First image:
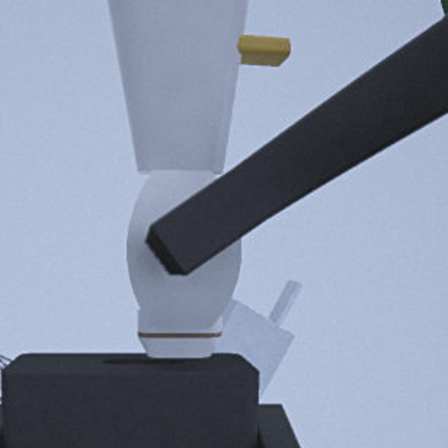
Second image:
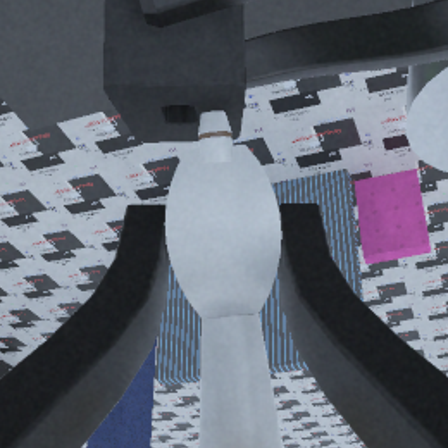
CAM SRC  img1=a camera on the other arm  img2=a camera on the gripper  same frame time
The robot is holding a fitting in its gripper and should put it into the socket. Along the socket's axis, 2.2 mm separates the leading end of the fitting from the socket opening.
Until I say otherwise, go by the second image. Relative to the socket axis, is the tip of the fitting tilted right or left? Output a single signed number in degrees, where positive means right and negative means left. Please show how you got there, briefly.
Tip at (213, 118)
50 mm back along its center line: (237, 403)
If it were straight, that would be at (219, 404)
The difference has a component of 17.8 px right
At about 5.79 px/mm, that's 17.8 / 5.79 = 3.1 mm
Its rear end leans asin(3.1 / 50) = 4° that way, so its tip points left
Answer: -4
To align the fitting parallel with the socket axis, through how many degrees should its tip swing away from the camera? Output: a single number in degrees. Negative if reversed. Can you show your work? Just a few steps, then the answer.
If it were straight, the fitting would be seen about 78° from end-on
It's seen about 78° from end-on
Its rear end leans 78 - 78 = 0°
Answer: 0
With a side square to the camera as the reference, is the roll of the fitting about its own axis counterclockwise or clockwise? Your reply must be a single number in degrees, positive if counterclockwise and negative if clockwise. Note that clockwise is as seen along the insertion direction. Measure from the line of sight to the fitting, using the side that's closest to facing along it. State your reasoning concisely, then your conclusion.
Across its tip, its midline runs from (201, 119) to (225, 117)
Square to the camera, that would run from (201, 119) to (225, 117)
So it's rolled about 0°
Answer: 0
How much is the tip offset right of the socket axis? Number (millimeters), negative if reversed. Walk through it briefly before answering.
Tip at (213, 118), socket at (180, 115)
Gap along the axis ≈ 2.2 mm
Pushed straight in, it lands at (213, 106)
Its miss has a component of 33.3 px right
Scale that way ≈ 5.5 px/mm
Offset = 33.3 / 5.5 = 6.1 mm
Answer: 6.1
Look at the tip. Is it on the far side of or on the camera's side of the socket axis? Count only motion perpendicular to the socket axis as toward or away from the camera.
Camera's side
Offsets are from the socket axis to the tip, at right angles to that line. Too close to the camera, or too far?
Too close.
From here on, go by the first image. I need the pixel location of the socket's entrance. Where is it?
(142, 361)
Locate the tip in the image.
(179, 355)
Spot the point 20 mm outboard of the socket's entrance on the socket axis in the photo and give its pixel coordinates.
(143, 260)
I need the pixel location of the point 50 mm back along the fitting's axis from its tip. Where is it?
(179, 89)
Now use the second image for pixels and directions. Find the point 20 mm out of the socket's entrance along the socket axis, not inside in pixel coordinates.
(181, 223)
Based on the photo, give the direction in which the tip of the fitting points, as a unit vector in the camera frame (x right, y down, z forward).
[-0.08, -0.99, 0.13]
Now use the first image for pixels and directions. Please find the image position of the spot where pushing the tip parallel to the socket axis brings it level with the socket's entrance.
(179, 366)
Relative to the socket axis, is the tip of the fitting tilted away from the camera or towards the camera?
Away
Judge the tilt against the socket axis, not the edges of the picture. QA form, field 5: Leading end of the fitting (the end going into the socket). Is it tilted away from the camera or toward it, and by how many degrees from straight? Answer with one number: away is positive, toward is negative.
4°
